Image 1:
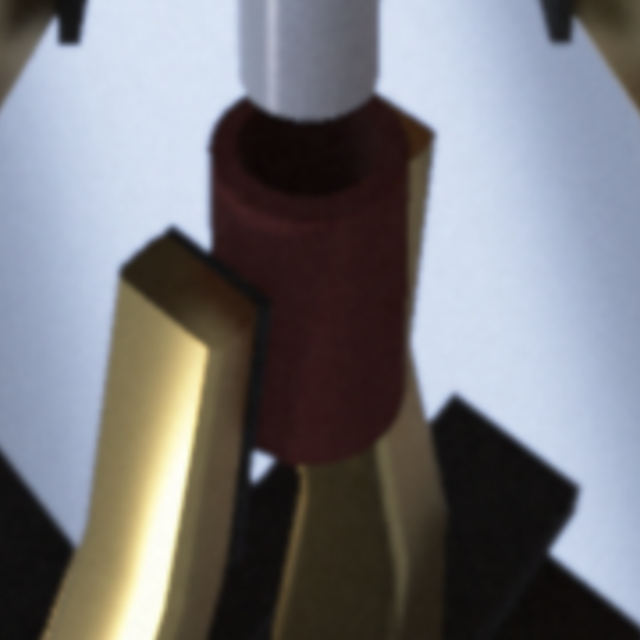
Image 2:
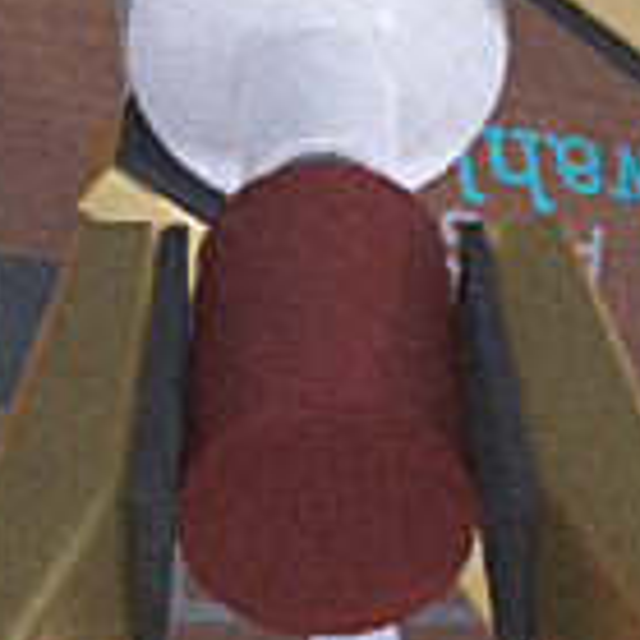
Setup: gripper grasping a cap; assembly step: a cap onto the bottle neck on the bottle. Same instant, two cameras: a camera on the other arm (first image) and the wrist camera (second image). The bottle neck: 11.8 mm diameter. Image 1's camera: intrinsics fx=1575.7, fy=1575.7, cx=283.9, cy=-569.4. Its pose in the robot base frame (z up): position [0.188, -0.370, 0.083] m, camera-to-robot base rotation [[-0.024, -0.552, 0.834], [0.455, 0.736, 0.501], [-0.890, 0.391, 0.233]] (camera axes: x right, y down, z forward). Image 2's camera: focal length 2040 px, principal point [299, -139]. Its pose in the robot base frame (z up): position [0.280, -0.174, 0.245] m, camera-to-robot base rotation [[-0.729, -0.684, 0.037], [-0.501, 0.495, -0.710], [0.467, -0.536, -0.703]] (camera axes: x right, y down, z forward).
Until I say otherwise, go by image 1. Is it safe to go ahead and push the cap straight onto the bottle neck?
Yes. It's lined up and straight, so push it straight on.
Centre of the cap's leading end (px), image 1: [308, 142]
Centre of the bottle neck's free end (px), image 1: [308, 72]
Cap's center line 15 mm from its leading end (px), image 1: [309, 288]
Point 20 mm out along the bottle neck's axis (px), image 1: [308, 270]
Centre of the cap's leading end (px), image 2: [322, 268]
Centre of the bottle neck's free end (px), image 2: [321, 210]
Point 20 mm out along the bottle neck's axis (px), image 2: [325, 390]
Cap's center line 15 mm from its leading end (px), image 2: [325, 411]
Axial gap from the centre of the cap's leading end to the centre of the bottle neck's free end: 0.0070 m
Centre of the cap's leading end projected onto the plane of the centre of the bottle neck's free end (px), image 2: [321, 210]
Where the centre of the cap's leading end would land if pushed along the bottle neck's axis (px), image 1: [308, 72]

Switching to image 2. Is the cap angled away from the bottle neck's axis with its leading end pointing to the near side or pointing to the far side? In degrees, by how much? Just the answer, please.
0°
